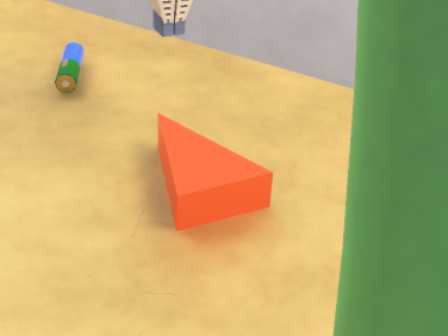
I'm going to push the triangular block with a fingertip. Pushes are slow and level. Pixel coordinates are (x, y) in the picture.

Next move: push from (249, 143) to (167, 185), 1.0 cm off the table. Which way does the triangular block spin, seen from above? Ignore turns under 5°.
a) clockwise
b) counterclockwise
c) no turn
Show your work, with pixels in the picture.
In the picture, it goes mostly left.
The center of mass is at (200, 175). Projected to the push's height, it's at (200, 180).
The push's line passes above the center of mass.
Pushing left, above the center of mass, turns it counterclockwise.
Answer: b
